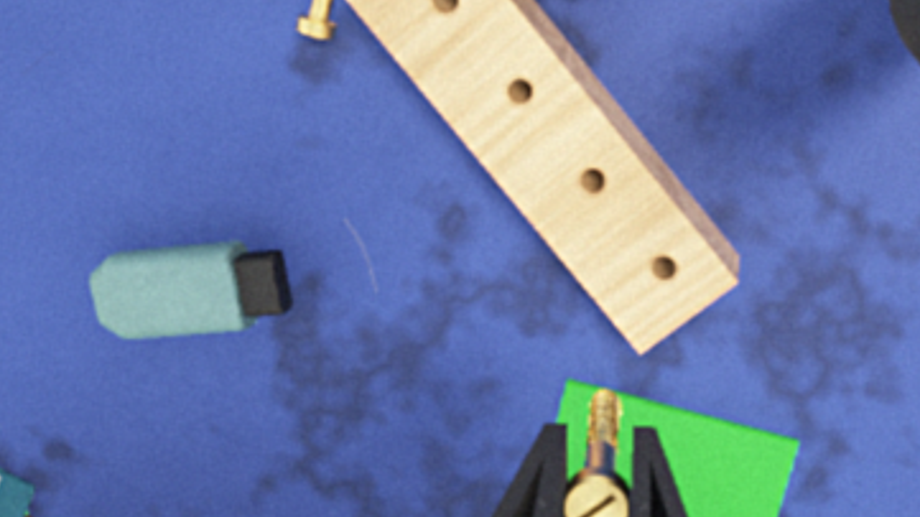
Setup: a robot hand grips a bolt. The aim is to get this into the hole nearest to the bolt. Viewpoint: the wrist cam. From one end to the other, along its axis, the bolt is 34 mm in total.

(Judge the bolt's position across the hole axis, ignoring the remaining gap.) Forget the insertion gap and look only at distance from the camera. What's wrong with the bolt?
Too far from the camera.
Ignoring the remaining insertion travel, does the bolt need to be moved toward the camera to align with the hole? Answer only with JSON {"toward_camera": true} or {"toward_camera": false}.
{"toward_camera": true}
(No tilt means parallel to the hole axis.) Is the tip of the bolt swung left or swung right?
It's swung left.
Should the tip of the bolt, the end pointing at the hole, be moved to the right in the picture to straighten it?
Yes
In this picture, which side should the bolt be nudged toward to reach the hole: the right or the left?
It should be nudged toward the right.
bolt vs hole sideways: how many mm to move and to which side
2.6 mm, right
